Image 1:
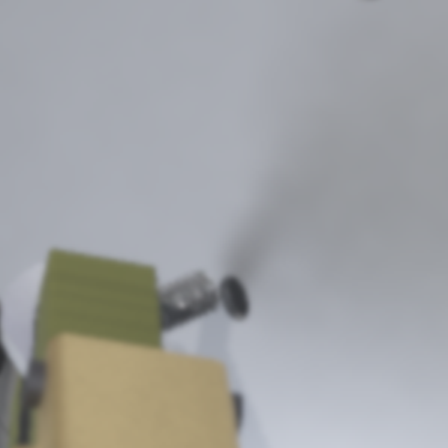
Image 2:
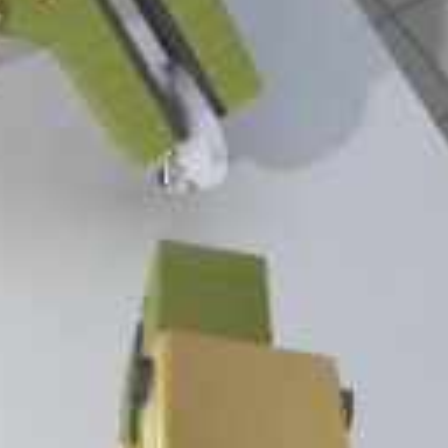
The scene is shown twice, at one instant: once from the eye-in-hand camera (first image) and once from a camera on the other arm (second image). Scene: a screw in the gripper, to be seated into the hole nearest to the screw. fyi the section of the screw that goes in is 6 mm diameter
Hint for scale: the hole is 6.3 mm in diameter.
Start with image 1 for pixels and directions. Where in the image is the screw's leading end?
[208, 290]
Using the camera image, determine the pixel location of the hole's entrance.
[234, 298]
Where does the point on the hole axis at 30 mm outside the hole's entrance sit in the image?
[31, 368]
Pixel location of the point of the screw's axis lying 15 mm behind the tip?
[109, 333]
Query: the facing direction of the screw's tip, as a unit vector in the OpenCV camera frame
[0.85, -0.38, 0.37]
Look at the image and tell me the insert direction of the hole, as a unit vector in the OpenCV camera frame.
[0.84, -0.29, 0.45]
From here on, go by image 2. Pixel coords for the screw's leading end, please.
[179, 179]
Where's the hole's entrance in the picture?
[173, 175]
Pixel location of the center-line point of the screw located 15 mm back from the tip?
[187, 134]
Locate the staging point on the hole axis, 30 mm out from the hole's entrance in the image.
[170, 90]
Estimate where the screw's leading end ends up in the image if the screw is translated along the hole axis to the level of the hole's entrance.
[179, 185]
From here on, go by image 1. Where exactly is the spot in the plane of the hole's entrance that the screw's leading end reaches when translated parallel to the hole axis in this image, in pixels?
[222, 285]
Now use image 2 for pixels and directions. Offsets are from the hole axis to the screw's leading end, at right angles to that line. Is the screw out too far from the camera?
No
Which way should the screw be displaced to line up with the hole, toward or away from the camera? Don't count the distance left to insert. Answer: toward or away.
away
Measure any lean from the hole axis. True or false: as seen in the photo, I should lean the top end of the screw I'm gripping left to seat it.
True
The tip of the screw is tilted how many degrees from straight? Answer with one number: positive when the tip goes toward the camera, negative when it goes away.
+4°
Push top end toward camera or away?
toward
